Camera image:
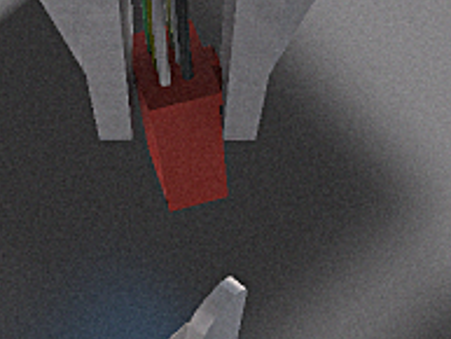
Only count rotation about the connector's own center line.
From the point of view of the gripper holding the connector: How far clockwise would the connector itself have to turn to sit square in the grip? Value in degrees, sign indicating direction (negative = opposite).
15.3
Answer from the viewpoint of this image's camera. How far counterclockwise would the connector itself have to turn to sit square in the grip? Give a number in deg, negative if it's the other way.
-15.3
